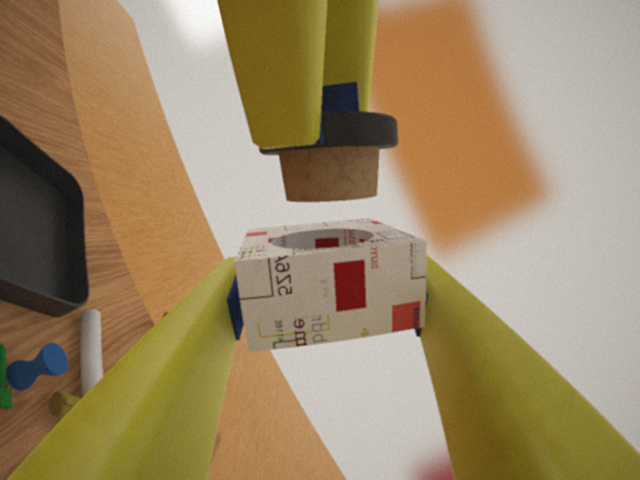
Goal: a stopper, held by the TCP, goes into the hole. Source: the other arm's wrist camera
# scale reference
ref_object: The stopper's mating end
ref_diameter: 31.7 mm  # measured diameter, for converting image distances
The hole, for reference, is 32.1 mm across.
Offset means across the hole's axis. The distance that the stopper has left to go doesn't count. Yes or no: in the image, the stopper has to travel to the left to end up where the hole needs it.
Yes
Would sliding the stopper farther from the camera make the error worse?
Yes
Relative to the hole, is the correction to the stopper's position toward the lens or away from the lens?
Toward the lens
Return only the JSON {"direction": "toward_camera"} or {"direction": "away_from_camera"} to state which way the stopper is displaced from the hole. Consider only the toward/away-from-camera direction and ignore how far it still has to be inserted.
{"direction": "away_from_camera"}
